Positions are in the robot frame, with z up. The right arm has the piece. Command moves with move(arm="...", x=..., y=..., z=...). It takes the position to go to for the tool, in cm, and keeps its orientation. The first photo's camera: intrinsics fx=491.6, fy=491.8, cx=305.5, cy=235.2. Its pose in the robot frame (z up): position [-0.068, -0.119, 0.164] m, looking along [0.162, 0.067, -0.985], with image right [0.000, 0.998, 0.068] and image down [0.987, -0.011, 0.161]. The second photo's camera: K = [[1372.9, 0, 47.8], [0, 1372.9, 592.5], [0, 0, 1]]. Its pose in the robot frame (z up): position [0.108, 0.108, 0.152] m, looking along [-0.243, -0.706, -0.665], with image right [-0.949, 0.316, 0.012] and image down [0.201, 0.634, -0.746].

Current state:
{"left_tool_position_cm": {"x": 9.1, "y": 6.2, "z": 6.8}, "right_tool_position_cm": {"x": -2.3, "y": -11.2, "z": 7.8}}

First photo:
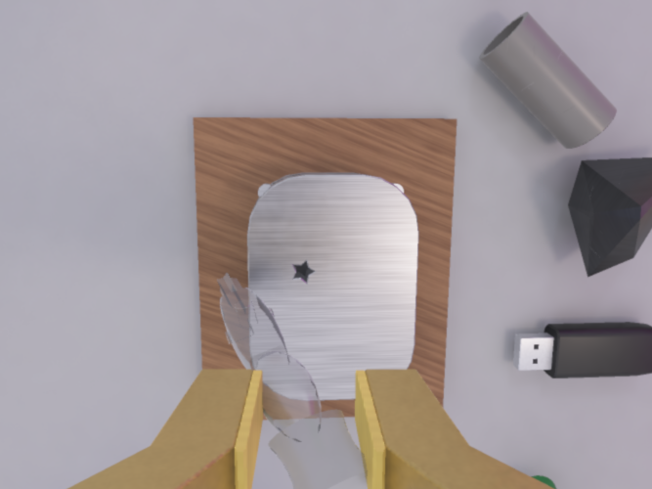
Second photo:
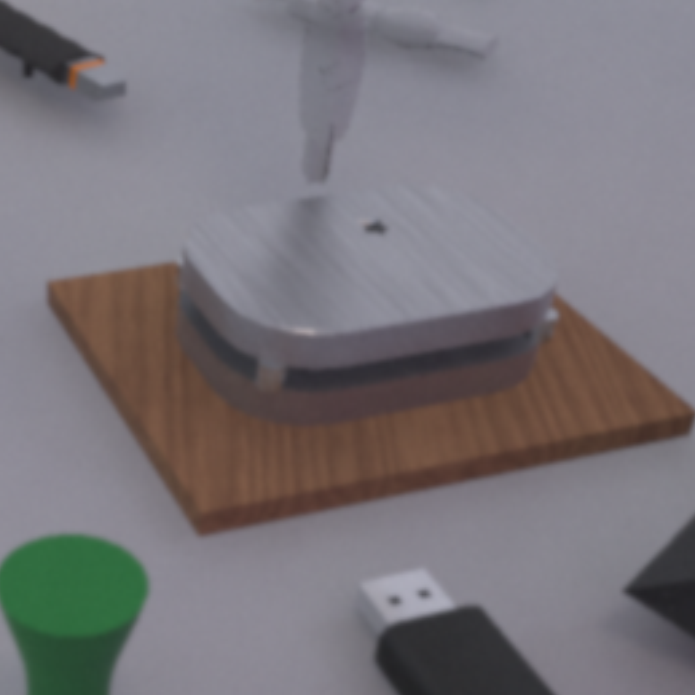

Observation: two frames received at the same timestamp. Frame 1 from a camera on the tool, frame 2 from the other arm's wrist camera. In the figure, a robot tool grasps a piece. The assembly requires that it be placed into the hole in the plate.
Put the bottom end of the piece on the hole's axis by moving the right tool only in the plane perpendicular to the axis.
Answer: move(arm="right", x=-2.5, y=-9.0, z=7.8)

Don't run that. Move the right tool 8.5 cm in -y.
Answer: move(arm="right", x=-2.3, y=-19.7, z=7.8)
